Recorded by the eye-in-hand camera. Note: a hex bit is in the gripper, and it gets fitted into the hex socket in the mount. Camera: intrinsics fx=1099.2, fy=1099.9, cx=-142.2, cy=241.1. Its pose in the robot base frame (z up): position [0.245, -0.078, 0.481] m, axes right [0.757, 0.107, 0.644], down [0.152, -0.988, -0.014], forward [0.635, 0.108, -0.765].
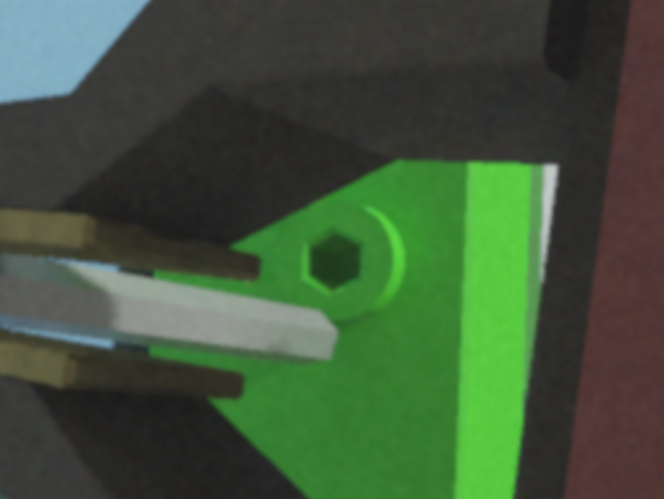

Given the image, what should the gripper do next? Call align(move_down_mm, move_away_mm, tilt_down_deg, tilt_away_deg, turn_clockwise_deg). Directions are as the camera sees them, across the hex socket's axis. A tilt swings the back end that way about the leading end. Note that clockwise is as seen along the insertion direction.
align(-9.3, 1.4, 0, -1, -15)

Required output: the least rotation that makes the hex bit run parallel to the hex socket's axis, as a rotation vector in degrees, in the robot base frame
[0, 0, 0]

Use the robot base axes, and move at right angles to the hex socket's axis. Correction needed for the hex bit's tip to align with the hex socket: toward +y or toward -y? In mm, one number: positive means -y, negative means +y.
-9.4

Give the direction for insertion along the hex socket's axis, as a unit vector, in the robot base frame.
[1.00, 0.02, 0.00]

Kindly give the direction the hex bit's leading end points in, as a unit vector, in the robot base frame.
[1.00, 0.02, 0.01]

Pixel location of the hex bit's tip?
[313, 338]

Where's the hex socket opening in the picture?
[332, 260]

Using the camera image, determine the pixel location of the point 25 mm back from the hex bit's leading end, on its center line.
[187, 318]

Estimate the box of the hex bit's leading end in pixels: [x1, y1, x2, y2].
[288, 312, 338, 364]

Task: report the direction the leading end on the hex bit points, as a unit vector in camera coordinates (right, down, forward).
[0.76, 0.14, 0.63]

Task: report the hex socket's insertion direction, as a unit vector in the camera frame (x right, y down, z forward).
[0.76, 0.13, 0.64]

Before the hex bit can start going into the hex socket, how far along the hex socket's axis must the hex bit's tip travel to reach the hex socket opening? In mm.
3.5 mm

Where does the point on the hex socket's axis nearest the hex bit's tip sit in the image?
[318, 257]

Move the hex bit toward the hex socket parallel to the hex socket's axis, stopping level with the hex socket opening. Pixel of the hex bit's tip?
[327, 340]
